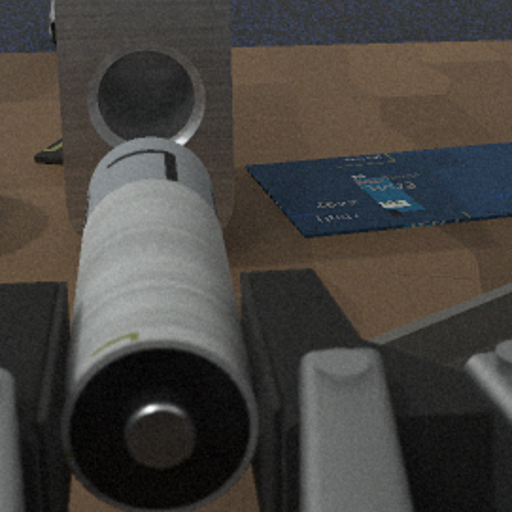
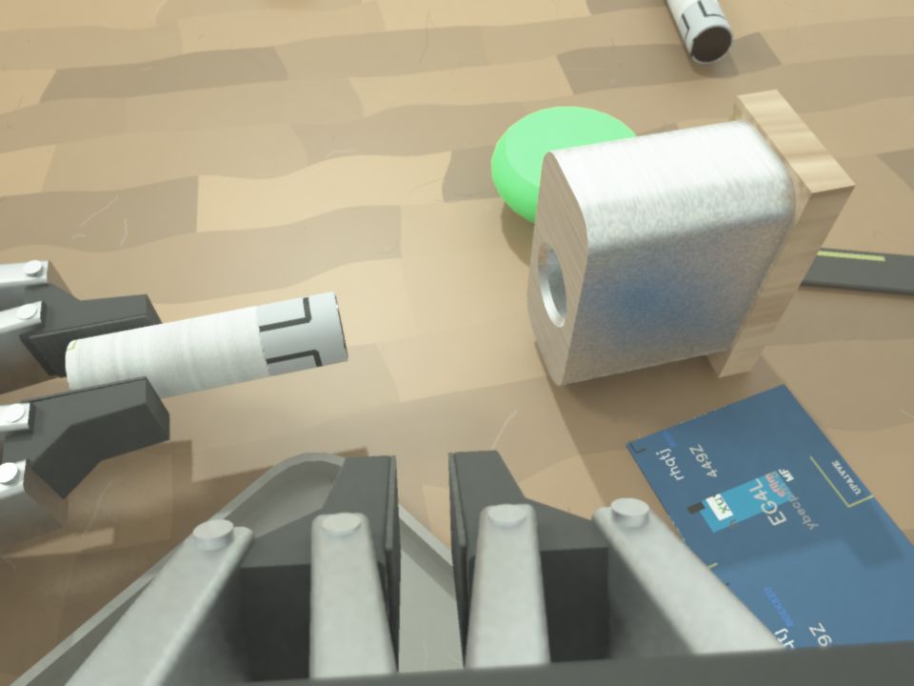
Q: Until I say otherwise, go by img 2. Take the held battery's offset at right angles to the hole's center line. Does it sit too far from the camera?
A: Yes.
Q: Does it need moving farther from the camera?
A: No.
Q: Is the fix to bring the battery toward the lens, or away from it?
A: Toward the lens, 0.8 mm.
